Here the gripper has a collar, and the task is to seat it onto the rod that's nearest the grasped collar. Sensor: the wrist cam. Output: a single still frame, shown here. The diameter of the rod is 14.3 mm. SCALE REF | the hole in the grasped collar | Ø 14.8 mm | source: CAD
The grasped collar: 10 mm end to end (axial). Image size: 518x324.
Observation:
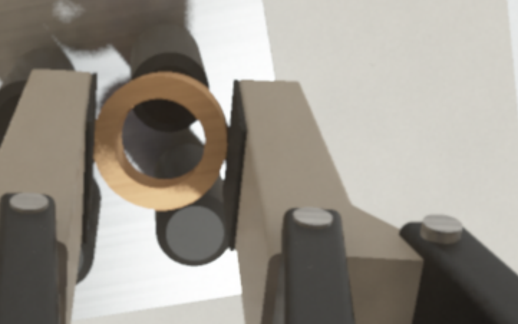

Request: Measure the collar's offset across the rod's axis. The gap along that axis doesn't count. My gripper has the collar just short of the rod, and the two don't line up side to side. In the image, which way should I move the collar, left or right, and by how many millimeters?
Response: Right, 0.8 mm
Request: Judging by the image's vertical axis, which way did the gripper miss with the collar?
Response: Down
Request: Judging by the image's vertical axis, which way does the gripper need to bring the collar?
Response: Up
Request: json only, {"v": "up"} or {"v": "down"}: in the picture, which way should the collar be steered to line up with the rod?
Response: {"v": "up"}
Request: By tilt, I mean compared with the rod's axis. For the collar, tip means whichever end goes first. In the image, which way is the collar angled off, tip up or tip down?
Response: Tip down
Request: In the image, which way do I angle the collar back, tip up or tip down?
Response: Tip up
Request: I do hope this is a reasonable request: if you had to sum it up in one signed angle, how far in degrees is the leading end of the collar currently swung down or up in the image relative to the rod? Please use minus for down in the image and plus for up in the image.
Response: -6.2°
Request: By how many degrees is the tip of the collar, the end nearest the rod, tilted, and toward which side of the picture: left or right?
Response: 6.7° to the right
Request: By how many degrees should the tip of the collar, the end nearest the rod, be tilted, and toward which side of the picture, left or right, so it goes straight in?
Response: 6.7° to the left
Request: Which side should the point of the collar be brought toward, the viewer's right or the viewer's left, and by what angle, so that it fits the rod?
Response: The viewer's left, 6.7°
